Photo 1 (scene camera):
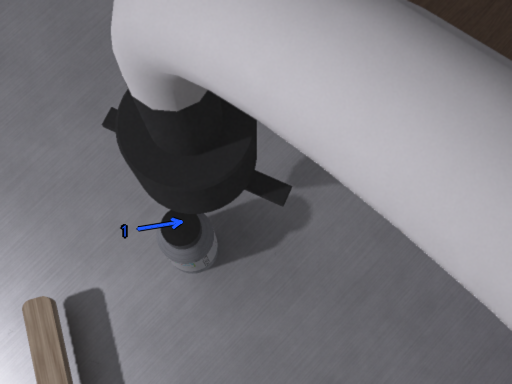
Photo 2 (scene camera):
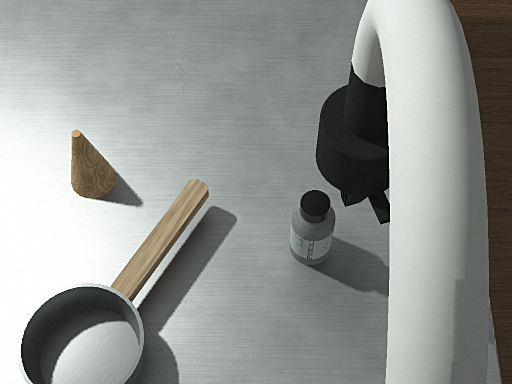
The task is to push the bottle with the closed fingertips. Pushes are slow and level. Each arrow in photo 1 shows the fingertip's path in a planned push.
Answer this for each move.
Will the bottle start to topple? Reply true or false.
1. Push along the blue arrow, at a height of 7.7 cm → true
